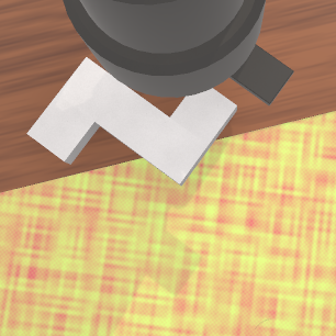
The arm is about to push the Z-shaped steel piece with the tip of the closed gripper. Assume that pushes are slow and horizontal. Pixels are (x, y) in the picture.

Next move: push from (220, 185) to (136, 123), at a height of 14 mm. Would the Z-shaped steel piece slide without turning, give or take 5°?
Yes.
